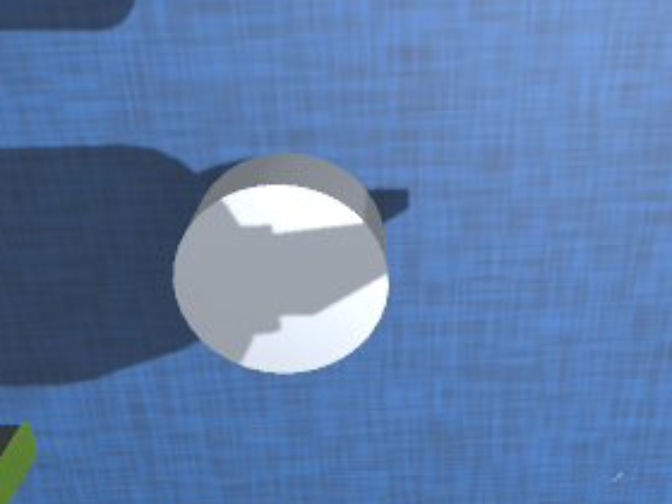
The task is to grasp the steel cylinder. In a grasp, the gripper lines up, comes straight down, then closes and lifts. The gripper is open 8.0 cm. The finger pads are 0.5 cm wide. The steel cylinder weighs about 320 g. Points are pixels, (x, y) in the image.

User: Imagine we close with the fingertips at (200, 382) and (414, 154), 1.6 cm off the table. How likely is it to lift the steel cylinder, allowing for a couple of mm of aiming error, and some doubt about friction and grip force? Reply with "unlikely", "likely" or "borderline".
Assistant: likely
